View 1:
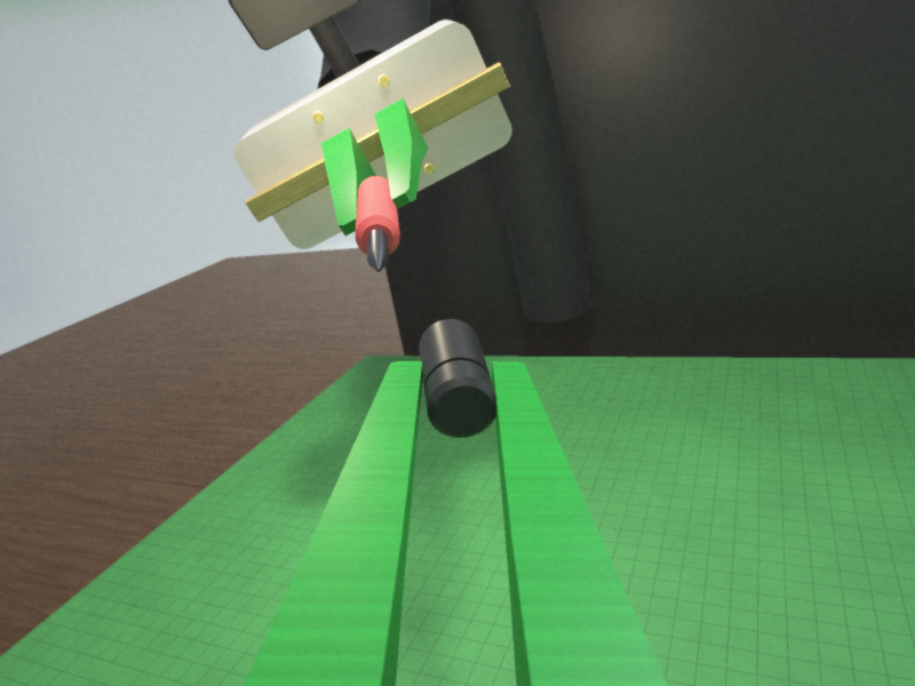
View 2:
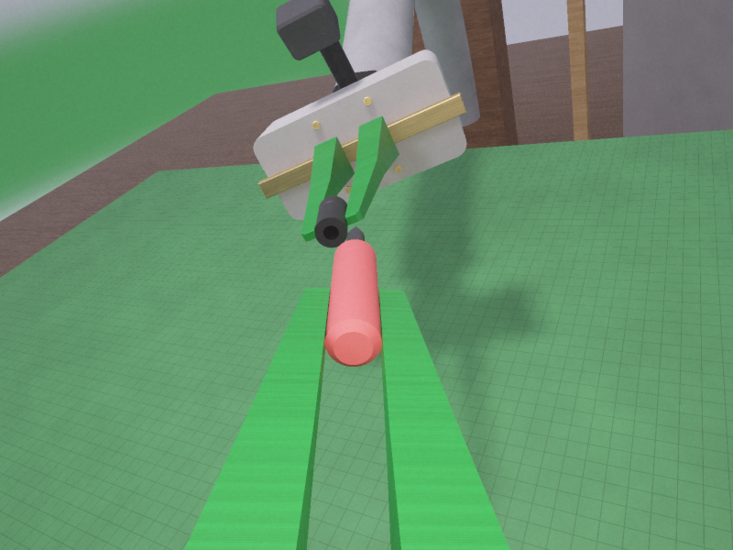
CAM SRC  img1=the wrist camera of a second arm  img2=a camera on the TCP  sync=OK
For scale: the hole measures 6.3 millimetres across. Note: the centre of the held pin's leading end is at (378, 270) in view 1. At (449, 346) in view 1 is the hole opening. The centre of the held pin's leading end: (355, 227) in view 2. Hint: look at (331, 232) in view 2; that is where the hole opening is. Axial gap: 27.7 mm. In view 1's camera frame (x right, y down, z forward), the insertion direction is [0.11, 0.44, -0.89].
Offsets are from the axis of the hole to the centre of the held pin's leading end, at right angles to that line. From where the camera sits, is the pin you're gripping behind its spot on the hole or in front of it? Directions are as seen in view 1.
In front
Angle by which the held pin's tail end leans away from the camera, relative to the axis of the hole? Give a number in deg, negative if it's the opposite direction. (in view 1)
-2
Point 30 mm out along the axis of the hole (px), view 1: (438, 295)
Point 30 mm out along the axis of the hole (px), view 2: (327, 266)
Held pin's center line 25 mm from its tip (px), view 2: (355, 257)
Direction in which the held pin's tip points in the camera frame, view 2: [-0.01, -0.44, 0.90]
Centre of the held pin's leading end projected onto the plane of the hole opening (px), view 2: (356, 199)
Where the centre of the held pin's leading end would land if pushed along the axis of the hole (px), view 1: (378, 314)
